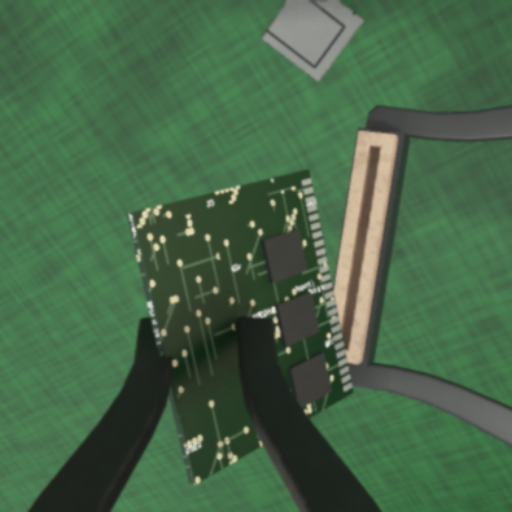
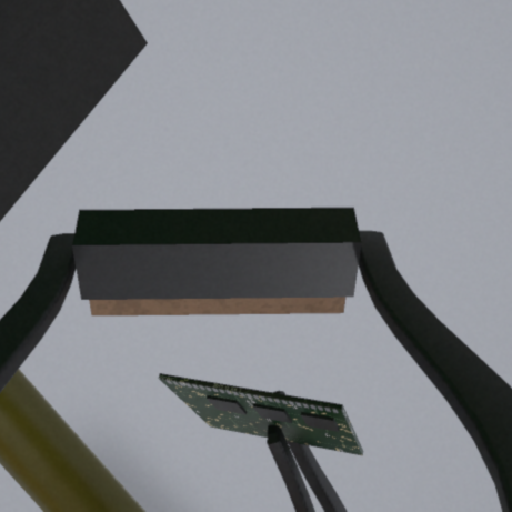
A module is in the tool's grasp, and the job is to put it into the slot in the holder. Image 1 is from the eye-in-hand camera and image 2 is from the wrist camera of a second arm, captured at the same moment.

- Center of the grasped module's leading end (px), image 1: [329, 283]
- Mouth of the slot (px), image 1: [358, 248]
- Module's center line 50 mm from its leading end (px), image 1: [187, 341]
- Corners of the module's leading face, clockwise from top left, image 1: [304, 172], [310, 171], [353, 389], [348, 389]
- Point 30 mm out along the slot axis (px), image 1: [340, 249]
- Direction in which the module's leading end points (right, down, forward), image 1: [0.64, -0.26, 0.73]
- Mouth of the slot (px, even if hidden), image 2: [217, 300]
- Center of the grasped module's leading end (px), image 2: [247, 390]
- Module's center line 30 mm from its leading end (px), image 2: [268, 418]
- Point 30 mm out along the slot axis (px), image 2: [218, 379]
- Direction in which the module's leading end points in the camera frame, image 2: [-0.24, -0.44, -0.87]
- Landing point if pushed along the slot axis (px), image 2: [249, 299]
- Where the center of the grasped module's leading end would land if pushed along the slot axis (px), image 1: [352, 277]

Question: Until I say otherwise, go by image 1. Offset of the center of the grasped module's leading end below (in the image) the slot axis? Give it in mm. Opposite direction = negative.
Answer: 7.6

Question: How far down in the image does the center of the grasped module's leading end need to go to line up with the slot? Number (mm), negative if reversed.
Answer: -7.6

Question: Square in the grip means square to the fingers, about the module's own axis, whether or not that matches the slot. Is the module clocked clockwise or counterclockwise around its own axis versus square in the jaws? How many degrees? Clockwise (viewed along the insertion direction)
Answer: Counterclockwise, 17°

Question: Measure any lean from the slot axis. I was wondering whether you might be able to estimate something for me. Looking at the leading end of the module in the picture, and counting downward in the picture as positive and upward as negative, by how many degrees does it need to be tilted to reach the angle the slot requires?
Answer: +11°

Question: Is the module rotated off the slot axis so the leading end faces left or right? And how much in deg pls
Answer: Right, 23°

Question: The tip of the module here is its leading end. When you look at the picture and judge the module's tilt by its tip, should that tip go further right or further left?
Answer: The tip should go further left.

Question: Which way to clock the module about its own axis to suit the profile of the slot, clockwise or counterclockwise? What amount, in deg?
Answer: Clockwise, 17°

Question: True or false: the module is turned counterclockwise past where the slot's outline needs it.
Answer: True

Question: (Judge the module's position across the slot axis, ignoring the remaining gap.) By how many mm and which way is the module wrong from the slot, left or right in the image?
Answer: 1.5 mm left

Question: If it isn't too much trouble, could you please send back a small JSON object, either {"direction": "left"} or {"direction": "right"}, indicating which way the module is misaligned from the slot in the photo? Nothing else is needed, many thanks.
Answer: {"direction": "left"}

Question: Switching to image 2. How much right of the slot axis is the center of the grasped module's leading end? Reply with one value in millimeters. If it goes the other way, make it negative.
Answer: 7.7

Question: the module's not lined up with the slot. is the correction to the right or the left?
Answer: to the left
